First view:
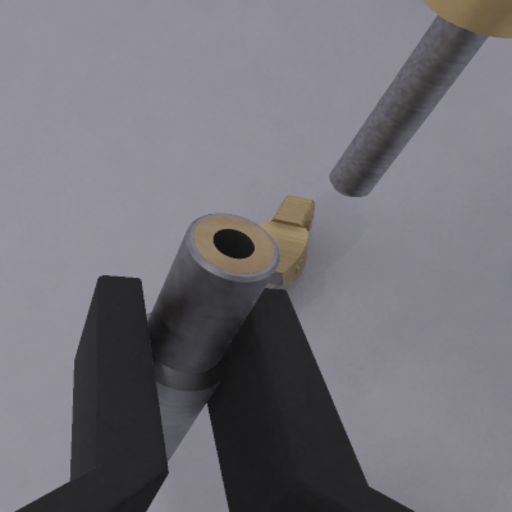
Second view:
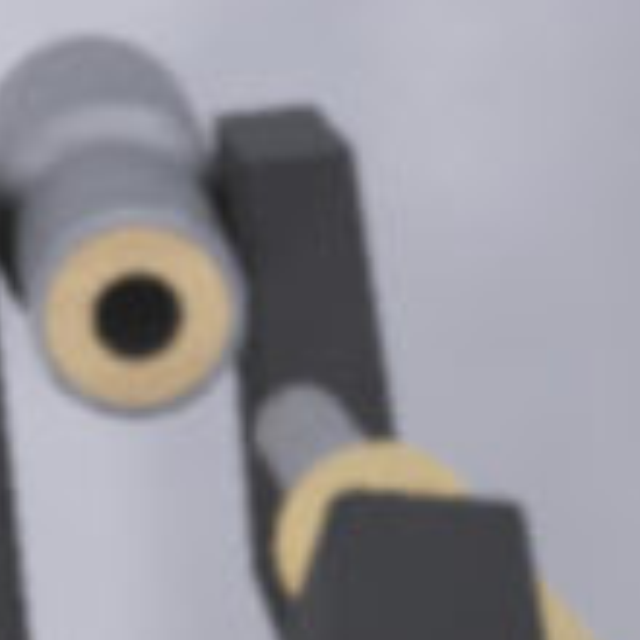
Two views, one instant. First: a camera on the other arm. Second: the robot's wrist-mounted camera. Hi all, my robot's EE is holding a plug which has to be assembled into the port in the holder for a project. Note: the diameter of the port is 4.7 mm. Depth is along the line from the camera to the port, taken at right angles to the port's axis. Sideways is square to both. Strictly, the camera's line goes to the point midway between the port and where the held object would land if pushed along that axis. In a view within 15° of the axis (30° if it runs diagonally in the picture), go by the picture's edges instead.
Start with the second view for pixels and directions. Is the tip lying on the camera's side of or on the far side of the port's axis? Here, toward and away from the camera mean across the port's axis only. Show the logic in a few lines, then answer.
The second view: tip at (297, 426), port at (137, 316)
The first view: tip at (346, 187), port at (233, 243)
Let g be the gap along the axis, d the offset away from the second view's camera, and s the offset to the right in the second view
s ≈ 5.3 mm
In the second view it looks 6.9 mm out along the axis: 0.25 g + 0.97 d - 0.07 s = 6.9
In the first view it looks 9.1 mm out along the axis: 0.75 g - 0.49 d + 0.45 s = 9.1
Solving: g = 11.9 mm, d = 4.4 mm
=> Far side
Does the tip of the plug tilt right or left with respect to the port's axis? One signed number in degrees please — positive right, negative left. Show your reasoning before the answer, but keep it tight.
Tip at (297, 426)
10 mm back along its center line: (339, 485)
If it were straight, that would be at (325, 489)
The difference has a component of 14.8 px right
At about 24.04 px/mm, that's 14.8 / 24.04 = 0.6 mm
Its rear end leans asin(0.6 / 10) = 3° that way, so its tip points left
=> -3
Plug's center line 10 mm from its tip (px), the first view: (409, 99)
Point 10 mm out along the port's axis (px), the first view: (268, 176)
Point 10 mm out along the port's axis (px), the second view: (152, 368)
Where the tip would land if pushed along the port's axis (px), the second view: (269, 360)
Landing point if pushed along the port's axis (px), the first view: (294, 267)
